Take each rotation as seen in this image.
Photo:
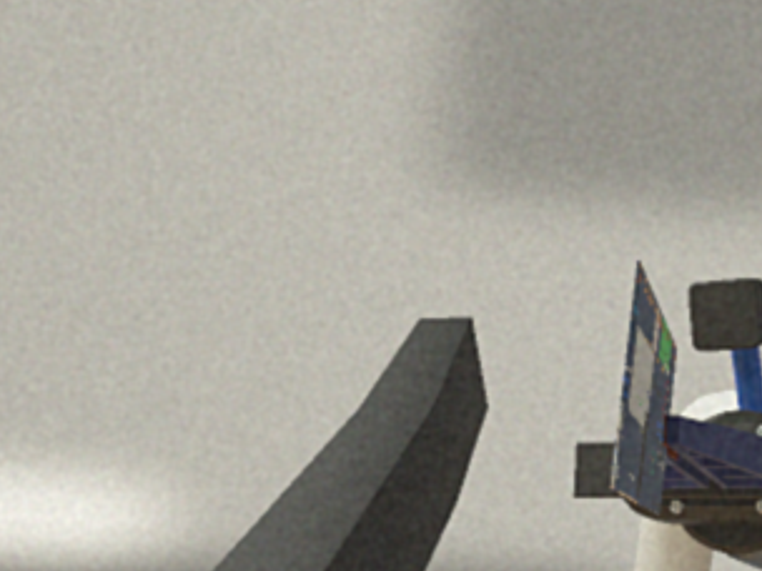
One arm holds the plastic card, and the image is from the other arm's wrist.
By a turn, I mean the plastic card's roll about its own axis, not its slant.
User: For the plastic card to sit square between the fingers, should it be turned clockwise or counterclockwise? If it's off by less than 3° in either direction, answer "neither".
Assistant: counterclockwise
